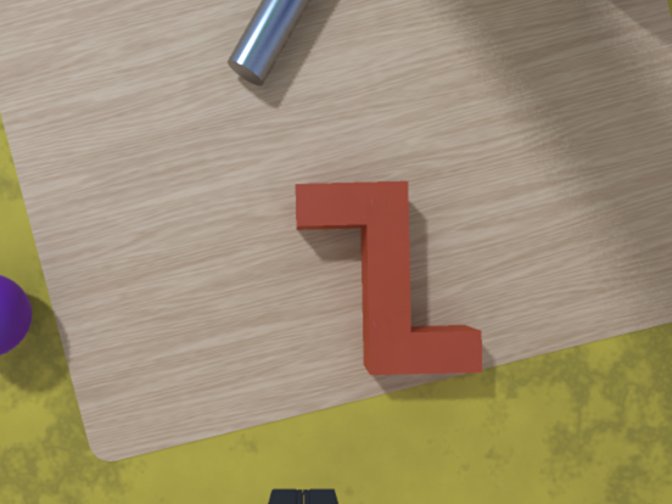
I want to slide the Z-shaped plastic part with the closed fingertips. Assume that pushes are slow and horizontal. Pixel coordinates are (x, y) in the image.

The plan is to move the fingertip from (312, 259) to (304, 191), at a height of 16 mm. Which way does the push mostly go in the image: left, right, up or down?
up

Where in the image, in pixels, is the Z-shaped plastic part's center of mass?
(384, 277)

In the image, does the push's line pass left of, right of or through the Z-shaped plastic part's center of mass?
Left of it

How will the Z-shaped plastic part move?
It slides, and turns clockwise by about 15° (seen from above).
